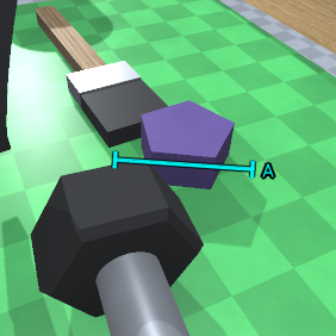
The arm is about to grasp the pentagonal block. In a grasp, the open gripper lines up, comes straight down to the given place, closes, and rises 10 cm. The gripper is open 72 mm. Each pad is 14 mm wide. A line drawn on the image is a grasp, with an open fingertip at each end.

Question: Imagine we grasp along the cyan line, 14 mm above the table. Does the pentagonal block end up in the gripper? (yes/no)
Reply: yes
